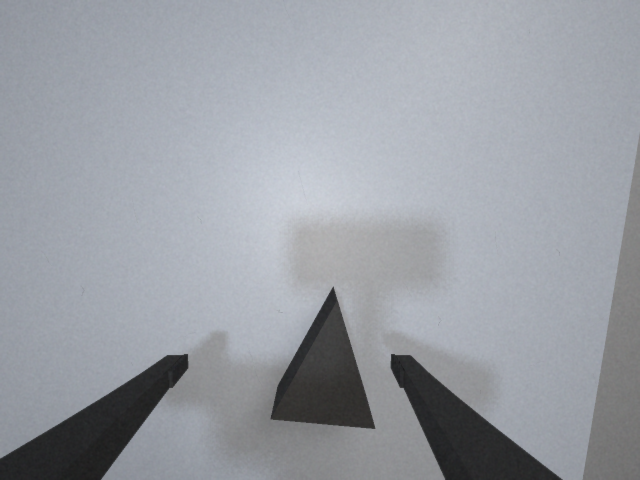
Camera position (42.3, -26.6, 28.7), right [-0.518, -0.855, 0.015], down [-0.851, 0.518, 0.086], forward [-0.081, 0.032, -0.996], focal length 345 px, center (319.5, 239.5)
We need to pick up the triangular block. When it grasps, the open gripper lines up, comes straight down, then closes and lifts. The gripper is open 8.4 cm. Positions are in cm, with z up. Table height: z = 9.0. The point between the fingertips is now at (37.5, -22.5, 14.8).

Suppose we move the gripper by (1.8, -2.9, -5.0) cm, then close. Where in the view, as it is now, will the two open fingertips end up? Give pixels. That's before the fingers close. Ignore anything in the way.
(247, 267) and (399, 268)

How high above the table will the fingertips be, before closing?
0.8 cm

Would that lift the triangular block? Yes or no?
No
